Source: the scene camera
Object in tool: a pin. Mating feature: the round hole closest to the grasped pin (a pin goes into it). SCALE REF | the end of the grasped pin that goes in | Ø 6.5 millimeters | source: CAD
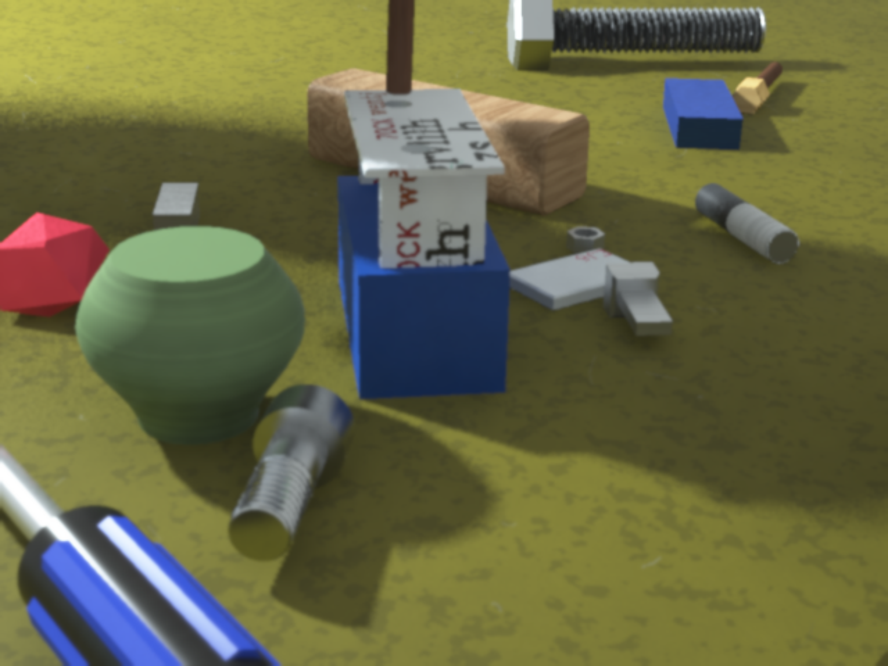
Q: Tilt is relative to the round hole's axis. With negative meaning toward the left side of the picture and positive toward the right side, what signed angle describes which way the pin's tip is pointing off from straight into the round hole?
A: -1.7°
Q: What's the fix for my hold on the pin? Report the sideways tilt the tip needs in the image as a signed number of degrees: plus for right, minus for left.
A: 1.7°
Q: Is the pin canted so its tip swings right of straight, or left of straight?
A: Left
